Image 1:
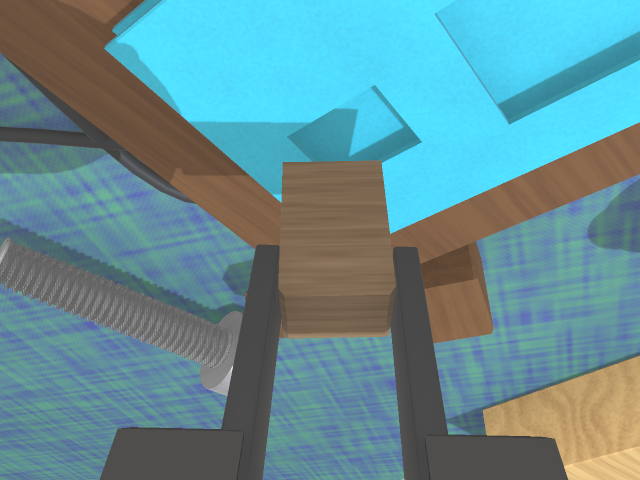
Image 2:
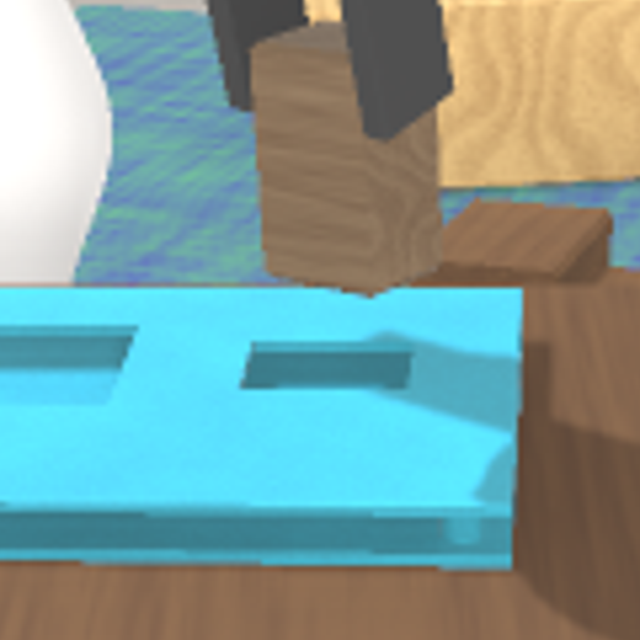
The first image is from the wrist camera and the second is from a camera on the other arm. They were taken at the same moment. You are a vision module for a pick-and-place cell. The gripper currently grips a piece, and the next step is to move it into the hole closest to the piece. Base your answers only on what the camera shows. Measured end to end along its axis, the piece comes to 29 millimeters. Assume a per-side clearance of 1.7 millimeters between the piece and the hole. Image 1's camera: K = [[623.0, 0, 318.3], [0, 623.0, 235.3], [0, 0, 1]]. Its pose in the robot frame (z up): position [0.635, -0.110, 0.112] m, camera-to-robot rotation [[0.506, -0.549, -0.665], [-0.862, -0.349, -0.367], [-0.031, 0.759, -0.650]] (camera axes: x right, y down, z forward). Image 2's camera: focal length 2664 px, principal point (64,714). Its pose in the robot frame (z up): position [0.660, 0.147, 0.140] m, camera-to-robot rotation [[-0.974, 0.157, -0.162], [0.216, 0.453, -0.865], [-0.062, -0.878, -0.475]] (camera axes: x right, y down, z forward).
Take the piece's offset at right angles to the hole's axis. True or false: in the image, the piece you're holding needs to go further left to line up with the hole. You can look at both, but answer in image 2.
True
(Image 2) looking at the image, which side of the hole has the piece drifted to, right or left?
right
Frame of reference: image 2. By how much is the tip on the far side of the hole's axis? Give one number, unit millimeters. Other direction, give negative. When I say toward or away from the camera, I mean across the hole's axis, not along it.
-2.6
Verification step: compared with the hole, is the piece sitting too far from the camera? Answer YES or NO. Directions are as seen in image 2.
NO
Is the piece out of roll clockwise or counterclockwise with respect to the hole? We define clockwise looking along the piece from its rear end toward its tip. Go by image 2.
clockwise
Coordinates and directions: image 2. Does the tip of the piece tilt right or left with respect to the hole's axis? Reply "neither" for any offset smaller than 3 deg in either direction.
neither
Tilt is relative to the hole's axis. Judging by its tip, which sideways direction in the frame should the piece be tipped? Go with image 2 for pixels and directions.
Left
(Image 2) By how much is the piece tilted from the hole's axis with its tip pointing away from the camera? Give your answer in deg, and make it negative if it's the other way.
-1
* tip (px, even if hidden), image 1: (331,184)
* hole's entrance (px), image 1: (354,139)
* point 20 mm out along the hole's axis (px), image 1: (355,214)
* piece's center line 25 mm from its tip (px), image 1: (336,296)
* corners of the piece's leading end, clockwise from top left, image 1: (288,162), (375,160), (372,205), (291,207)
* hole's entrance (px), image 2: (327,363)
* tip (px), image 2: (353,274)
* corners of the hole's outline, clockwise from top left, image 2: (252,340), (414,340), (407,389), (238,388)
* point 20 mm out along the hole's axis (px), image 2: (325,209)
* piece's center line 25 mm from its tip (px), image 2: (342,70)
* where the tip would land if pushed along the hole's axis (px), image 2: (354,370)
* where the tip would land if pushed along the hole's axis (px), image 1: (332,140)
